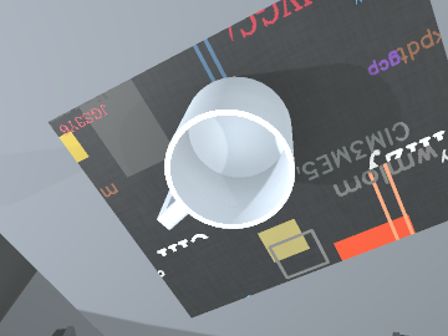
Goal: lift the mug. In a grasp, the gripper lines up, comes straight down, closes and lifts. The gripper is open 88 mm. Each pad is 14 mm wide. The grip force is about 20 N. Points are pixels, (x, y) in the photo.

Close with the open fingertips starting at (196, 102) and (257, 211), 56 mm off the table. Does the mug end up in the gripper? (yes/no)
yes
